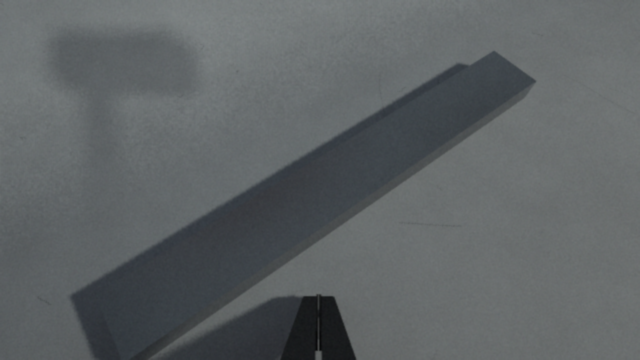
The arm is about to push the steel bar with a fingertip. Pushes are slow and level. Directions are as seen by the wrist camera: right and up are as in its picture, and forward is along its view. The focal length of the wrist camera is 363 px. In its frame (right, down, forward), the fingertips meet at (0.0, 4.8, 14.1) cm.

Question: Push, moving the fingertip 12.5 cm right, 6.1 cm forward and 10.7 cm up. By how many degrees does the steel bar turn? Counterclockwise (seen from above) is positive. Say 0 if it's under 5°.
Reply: 0
